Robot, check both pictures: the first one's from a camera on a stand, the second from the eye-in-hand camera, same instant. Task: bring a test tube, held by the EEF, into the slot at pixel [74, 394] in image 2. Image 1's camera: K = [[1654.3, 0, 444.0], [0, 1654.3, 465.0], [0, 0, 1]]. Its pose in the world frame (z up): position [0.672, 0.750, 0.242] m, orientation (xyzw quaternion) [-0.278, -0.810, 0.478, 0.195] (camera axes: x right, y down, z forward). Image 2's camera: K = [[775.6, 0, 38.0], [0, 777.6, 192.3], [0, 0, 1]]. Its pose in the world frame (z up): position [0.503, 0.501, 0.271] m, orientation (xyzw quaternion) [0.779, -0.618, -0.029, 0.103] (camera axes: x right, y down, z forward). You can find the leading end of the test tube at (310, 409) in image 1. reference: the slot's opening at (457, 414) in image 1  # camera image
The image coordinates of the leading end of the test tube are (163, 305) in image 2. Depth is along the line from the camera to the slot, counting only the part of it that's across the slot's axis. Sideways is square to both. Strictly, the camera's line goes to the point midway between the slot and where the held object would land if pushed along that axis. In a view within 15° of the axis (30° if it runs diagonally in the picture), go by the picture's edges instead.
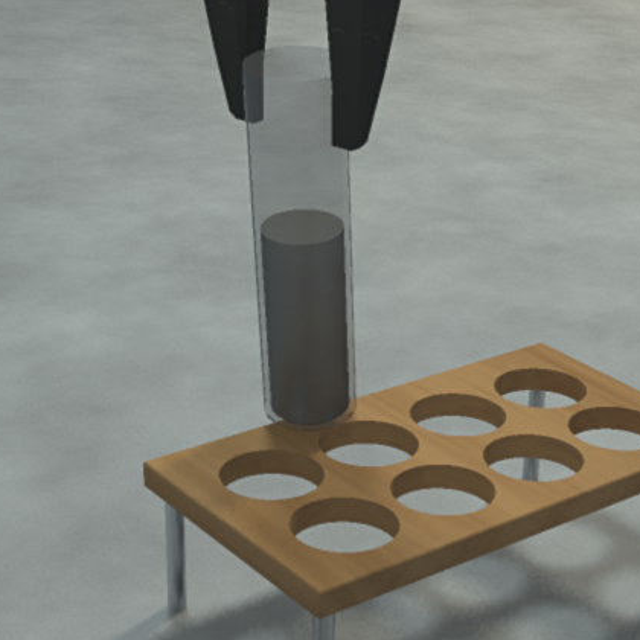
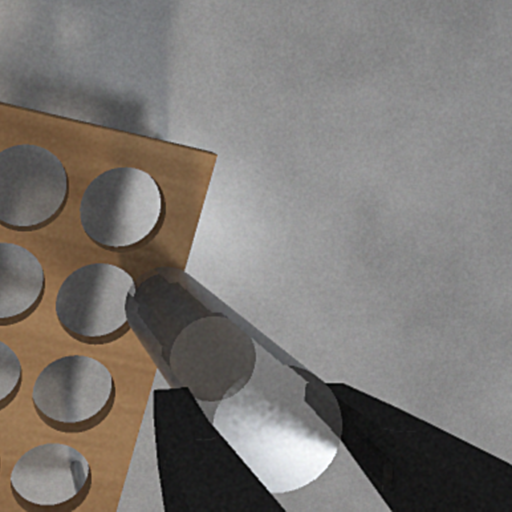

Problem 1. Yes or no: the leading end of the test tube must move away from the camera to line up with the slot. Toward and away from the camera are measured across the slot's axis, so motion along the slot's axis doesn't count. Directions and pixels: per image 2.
Yes
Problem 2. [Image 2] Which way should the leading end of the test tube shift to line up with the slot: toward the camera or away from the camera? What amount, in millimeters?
Away, 16.2 mm
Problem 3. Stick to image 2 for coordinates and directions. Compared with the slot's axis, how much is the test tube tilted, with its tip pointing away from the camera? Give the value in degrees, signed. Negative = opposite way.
6
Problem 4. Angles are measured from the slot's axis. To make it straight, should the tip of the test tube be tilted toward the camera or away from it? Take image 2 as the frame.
The tip should be tilted 6° toward the camera.
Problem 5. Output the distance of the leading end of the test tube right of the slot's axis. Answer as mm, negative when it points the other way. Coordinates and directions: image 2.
37.2
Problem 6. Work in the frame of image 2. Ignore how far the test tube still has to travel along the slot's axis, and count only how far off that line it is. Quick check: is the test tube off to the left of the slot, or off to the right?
It's off to the right.
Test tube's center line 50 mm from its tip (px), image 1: (302, 239)
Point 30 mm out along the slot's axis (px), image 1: (464, 312)
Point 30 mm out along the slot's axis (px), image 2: (87, 442)
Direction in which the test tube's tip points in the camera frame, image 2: [-0.06, -0.10, 0.99]
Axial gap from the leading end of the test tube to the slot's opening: 3.4 mm
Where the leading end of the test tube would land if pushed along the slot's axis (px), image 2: (161, 301)
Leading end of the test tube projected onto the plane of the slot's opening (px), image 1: (310, 420)
